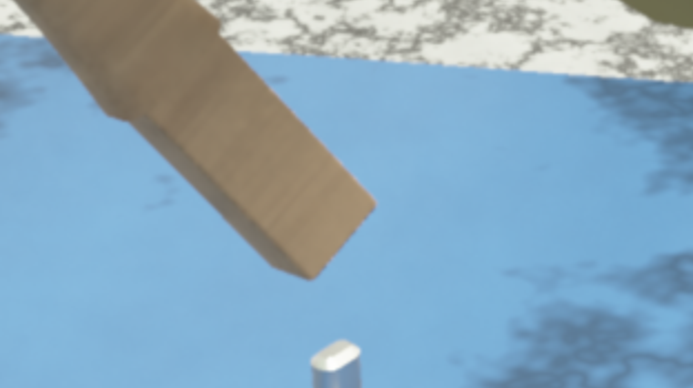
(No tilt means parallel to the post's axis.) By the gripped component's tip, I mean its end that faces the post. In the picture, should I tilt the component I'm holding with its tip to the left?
Yes
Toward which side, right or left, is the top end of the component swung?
left
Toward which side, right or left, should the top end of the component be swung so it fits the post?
right
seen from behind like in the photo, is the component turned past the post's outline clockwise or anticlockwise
clockwise
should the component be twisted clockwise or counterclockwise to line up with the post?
counterclockwise
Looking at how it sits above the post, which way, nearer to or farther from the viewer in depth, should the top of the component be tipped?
Away from the viewer
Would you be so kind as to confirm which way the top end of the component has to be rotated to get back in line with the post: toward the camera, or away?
Away
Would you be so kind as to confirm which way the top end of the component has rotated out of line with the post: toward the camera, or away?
Toward
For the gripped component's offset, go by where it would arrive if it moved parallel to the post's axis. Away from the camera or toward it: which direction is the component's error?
Away from the camera.
